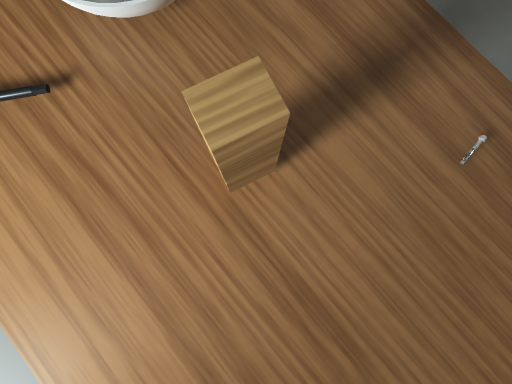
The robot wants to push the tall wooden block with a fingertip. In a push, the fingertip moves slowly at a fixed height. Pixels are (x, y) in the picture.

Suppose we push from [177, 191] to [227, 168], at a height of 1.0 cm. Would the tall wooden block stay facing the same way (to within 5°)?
Yes
